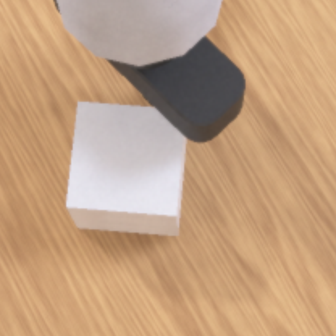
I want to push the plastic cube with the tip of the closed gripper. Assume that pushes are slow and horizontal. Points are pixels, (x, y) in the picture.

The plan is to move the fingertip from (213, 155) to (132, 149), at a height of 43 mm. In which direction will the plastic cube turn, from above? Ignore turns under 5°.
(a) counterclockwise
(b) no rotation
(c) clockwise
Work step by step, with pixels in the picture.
In the picture, it goes mostly left.
The center of mass is at (129, 171). Projected to the push's height, it's at (128, 165).
The push's line passes above the center of mass.
Pushing left, above the center of mass, turns it counterclockwise.
Answer: a
